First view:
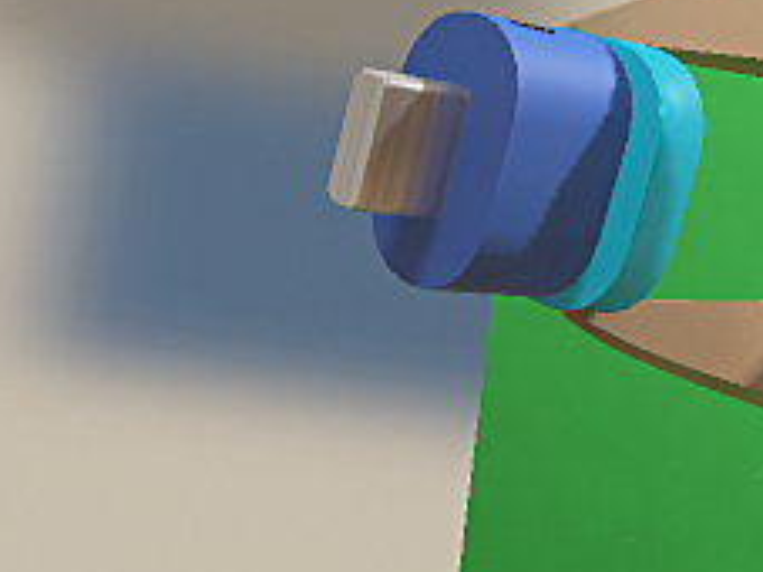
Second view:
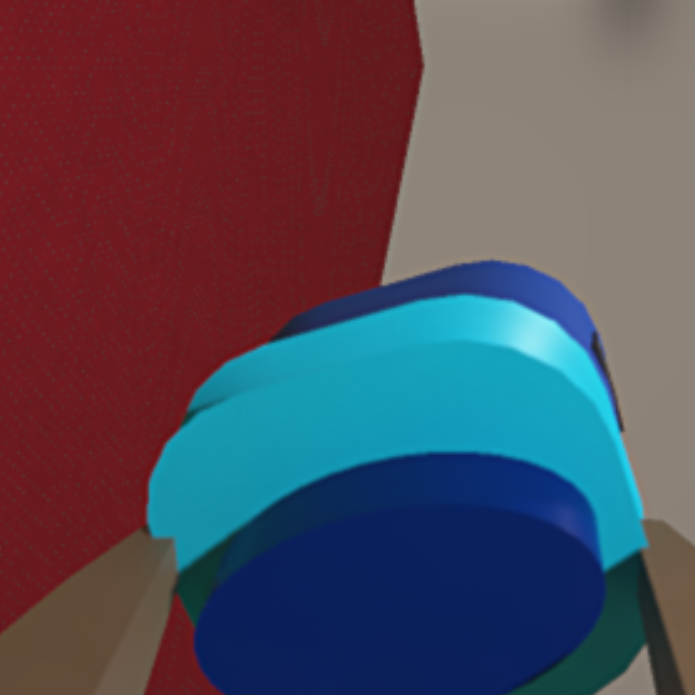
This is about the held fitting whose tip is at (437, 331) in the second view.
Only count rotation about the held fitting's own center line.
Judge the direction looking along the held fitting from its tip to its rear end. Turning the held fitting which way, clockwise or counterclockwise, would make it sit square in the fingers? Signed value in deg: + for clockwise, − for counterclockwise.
-18
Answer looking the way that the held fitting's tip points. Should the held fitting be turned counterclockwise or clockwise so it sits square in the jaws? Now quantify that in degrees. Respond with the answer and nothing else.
18° clockwise
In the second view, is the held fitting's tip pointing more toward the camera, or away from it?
away
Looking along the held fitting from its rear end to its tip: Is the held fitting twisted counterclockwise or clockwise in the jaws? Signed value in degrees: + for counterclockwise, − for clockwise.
18
